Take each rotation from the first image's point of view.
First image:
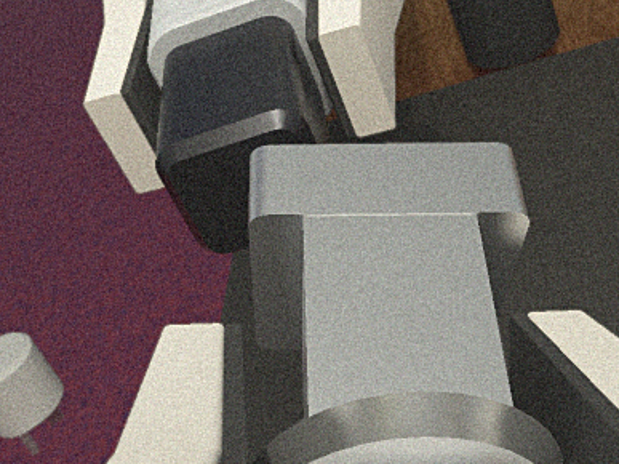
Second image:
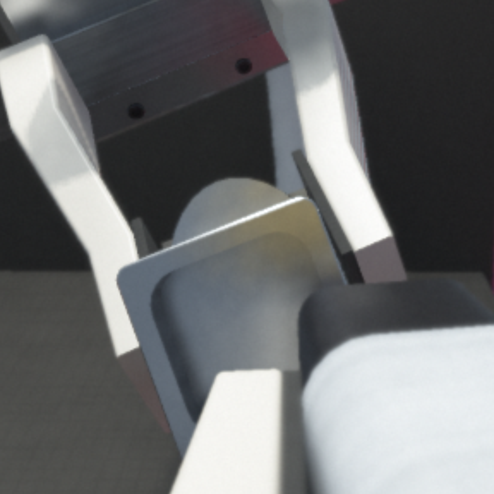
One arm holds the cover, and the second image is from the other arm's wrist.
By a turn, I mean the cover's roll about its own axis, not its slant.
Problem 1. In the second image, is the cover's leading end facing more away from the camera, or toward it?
Toward
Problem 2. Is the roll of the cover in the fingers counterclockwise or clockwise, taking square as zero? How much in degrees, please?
Counterclockwise, 2°
